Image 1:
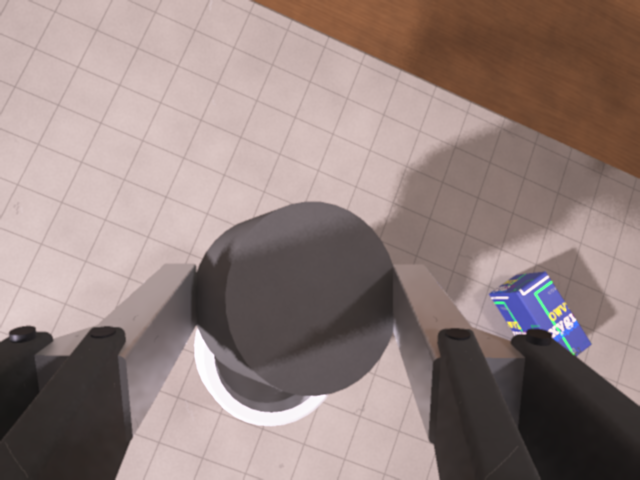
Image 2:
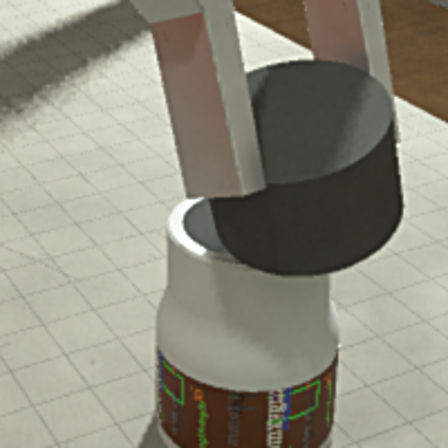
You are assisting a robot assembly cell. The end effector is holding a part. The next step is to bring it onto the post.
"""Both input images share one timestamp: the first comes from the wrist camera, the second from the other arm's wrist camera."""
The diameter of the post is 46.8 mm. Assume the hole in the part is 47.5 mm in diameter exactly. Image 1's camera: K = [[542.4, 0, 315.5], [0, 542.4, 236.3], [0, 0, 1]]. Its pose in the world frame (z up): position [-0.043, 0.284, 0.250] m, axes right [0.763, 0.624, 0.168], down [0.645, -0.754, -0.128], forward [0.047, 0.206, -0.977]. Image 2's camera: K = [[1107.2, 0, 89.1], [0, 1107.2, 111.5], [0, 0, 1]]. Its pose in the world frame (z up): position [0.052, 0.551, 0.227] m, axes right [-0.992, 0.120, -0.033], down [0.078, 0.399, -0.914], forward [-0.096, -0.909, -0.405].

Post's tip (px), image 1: (273, 352)
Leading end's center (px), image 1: (272, 296)
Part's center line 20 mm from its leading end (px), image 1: (299, 296)
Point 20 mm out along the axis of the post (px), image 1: (279, 357)
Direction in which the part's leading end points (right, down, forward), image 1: [-0.45, 0.10, 0.89]
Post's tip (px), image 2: (249, 223)
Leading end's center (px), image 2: (307, 209)
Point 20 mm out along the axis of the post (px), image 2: (251, 159)
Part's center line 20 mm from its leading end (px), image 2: (296, 153)
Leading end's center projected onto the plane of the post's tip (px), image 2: (305, 242)
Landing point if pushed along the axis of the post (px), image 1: (269, 297)
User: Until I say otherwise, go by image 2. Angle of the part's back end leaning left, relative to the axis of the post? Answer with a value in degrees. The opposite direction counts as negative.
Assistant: 11
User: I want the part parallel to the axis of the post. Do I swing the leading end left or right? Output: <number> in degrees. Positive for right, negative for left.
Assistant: -11
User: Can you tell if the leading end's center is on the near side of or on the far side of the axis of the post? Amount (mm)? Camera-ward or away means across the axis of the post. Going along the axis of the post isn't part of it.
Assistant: 9 mm to the near side
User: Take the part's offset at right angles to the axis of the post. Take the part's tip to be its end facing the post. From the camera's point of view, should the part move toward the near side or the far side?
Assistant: Toward the far side.
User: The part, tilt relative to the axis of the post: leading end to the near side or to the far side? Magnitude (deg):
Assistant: 14° to the far side
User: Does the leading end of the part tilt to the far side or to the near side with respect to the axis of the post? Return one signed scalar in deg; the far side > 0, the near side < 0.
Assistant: 14
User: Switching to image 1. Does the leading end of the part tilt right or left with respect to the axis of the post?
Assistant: Left
